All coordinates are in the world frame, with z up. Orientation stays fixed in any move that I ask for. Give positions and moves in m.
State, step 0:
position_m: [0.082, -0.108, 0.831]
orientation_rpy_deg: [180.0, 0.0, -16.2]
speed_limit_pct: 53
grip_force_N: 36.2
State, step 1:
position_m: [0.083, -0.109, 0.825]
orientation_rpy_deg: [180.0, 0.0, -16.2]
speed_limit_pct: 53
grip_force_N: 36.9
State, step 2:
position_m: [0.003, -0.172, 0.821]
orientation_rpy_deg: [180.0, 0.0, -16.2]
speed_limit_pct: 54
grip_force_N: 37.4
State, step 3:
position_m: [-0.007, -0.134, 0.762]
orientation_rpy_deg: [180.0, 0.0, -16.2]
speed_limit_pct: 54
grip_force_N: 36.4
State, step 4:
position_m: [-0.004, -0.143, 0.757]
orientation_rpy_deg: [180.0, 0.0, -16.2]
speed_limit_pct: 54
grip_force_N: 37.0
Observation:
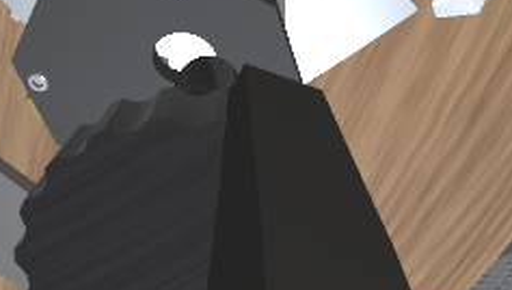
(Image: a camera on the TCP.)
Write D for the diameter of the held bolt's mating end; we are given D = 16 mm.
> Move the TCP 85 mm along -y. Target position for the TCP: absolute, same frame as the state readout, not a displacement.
[-0.004, -0.228, 0.757]
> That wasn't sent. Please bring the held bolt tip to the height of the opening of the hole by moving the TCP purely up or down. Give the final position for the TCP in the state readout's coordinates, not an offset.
[-0.004, -0.143, 0.749]
